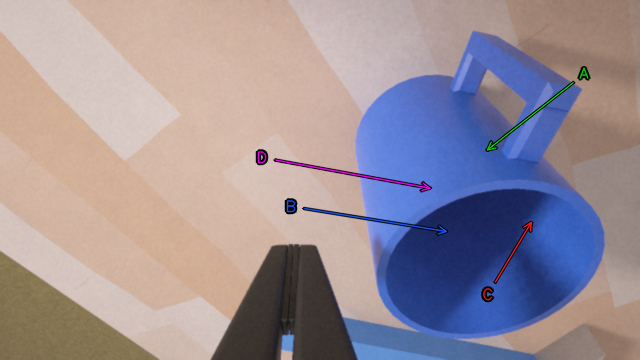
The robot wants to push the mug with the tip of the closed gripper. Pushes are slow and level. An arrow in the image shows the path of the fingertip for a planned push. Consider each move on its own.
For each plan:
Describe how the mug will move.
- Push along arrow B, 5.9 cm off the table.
It slides, and turns counterclockwise by about 40° (seen from above).
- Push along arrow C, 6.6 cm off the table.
It slides, and turns counterclockwise by about 25° (seen from above).
